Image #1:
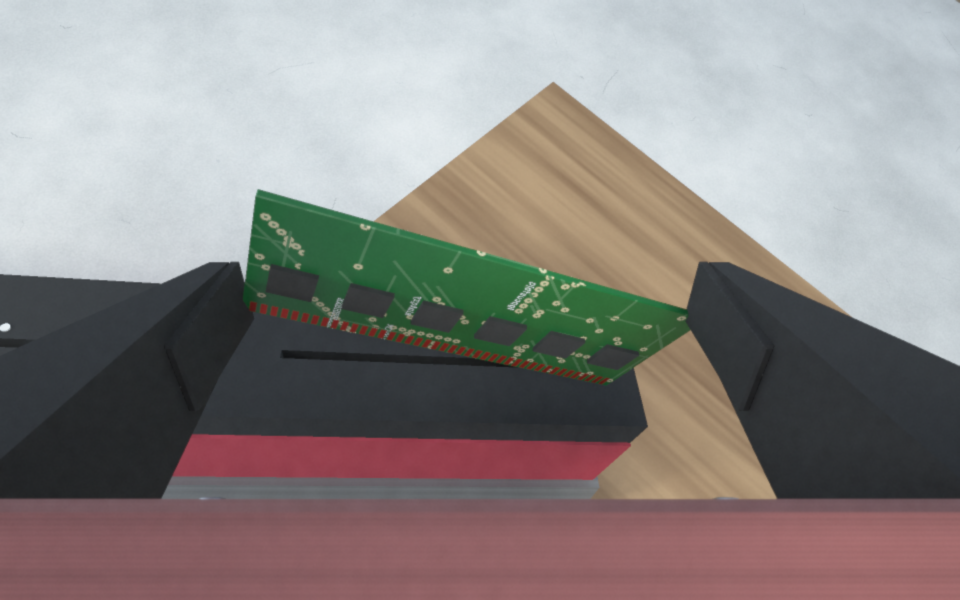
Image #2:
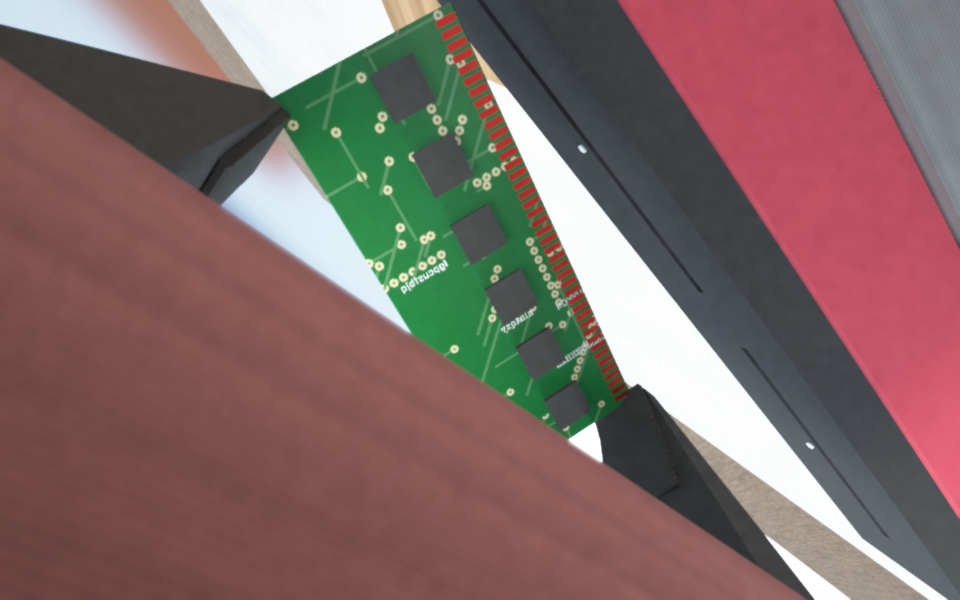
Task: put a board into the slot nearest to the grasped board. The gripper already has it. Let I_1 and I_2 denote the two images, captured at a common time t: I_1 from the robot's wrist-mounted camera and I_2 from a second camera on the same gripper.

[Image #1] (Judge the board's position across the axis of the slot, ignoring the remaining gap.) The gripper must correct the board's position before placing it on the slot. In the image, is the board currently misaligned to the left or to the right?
To the left
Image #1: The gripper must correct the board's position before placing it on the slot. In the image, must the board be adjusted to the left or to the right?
To the right
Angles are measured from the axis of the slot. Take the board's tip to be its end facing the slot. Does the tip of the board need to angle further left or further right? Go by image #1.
Further right
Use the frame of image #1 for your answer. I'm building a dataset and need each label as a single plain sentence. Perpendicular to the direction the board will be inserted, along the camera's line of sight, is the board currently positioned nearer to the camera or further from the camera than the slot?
It is positioned nearer to the camera.
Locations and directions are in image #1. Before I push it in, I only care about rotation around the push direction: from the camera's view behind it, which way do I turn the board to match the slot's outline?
Counterclockwise
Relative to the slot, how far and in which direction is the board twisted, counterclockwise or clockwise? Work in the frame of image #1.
It's twisted 2° clockwise.
